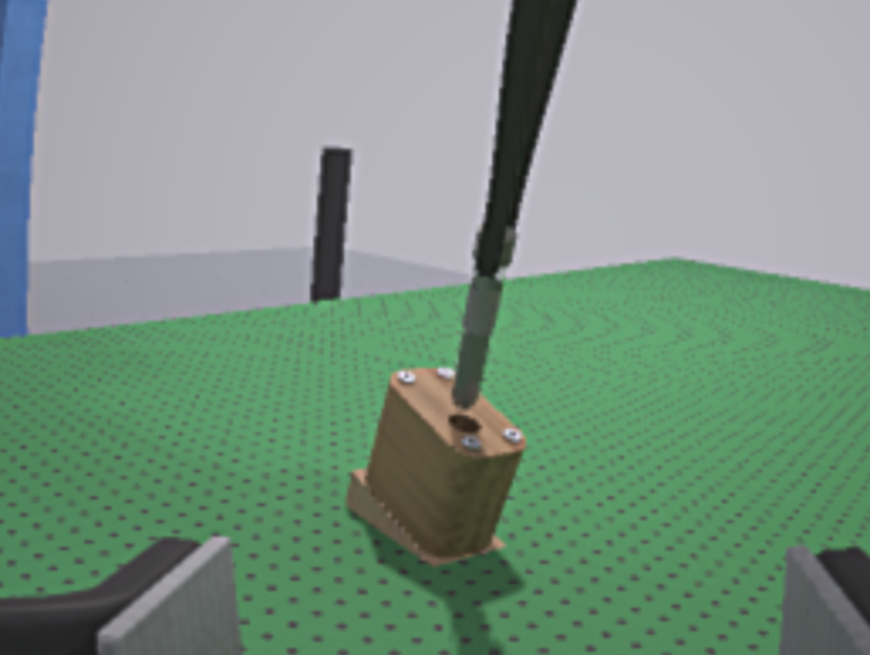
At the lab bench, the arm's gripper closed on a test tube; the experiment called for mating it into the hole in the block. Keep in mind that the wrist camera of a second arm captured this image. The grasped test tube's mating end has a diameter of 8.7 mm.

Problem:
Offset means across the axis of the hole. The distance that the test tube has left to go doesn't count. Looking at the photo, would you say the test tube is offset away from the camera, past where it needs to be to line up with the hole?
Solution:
Yes

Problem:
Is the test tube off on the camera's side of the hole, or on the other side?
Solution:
the other side

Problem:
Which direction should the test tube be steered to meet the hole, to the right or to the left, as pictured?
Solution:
It should be steered to the right.

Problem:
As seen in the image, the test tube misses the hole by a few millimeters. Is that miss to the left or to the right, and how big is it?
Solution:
To the left, 2.0 mm

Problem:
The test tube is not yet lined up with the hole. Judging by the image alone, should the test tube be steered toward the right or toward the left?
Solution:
Toward the right

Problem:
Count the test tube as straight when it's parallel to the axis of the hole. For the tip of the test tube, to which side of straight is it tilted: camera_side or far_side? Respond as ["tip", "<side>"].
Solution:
["tip", "far_side"]

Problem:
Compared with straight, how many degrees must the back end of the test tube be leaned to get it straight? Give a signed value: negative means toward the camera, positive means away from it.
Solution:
+7.1°

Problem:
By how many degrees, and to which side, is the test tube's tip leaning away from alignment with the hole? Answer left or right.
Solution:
5.0 degrees, right
